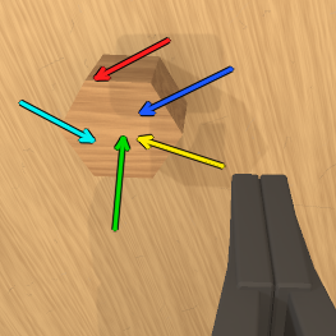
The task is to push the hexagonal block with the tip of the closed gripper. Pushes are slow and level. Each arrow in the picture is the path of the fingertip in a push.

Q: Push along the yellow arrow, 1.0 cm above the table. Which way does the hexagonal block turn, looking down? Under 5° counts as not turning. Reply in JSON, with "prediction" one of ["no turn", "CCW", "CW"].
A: {"prediction": "CW"}

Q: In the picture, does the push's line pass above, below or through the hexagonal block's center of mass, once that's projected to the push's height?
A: Below it

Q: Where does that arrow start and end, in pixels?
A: From (222, 166) to (139, 138)
